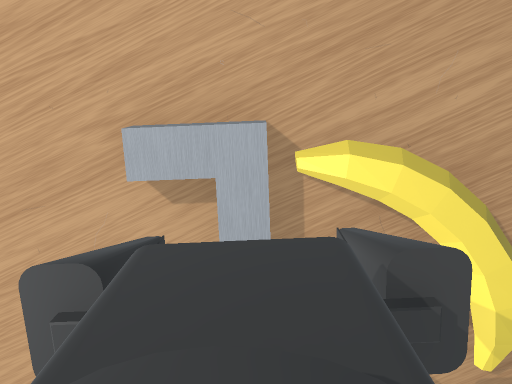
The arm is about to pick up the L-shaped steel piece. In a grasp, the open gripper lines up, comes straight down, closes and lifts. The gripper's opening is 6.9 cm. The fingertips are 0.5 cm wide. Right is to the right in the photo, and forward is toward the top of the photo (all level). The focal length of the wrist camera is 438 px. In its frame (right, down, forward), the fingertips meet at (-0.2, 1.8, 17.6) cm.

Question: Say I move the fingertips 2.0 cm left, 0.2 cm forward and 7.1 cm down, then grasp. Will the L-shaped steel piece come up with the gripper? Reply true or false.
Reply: true

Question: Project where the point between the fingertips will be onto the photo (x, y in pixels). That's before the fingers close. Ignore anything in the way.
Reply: (216, 193)

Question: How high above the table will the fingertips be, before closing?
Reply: 0.5 cm

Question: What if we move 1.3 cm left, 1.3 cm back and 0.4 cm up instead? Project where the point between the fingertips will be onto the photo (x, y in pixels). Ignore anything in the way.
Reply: (217, 270)

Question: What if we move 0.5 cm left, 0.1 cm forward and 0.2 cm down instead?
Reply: (237, 232)

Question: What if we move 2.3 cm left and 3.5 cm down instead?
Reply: (204, 214)
